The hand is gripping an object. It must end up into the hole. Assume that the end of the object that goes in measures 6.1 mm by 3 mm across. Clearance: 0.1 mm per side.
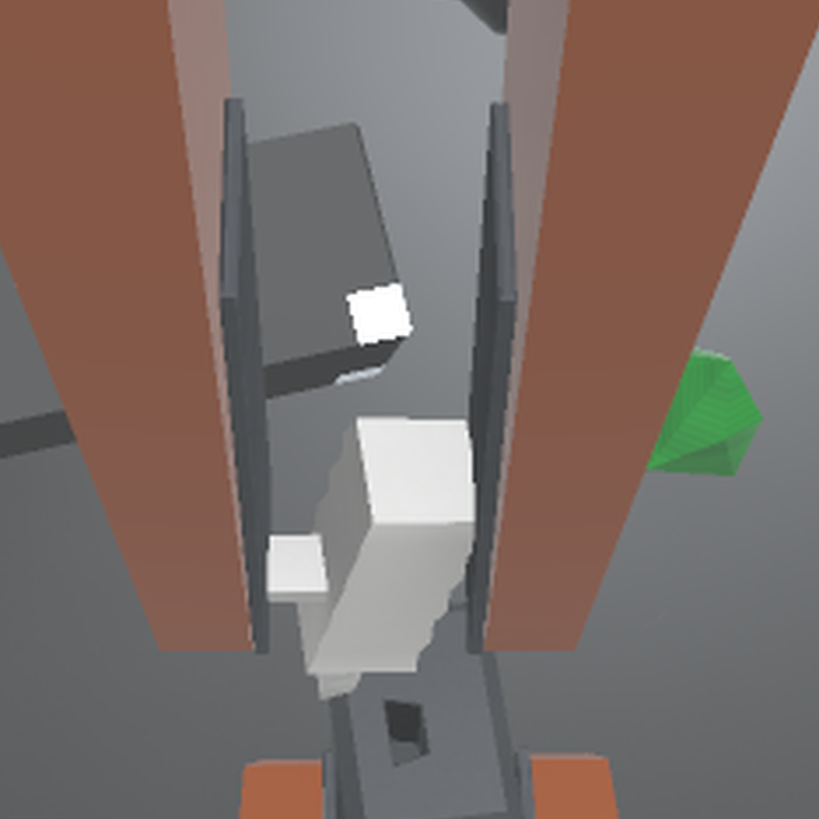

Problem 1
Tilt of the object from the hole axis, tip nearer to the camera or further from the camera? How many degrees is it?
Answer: Nearer, 2°

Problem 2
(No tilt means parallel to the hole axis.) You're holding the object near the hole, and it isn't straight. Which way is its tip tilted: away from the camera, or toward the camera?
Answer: toward

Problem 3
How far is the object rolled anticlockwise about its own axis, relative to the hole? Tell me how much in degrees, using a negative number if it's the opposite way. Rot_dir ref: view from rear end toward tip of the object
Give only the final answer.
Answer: 0

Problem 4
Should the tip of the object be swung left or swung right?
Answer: It should be swung right.

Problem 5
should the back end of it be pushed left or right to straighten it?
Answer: left

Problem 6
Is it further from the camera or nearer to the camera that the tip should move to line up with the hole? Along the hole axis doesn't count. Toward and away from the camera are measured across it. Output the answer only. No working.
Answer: Nearer
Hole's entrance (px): (406, 730)
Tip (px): (332, 668)
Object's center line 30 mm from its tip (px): (415, 481)
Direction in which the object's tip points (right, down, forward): [-0.28, 0.42, 0.86]
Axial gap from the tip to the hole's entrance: 9.0 mm
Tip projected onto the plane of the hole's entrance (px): (333, 712)
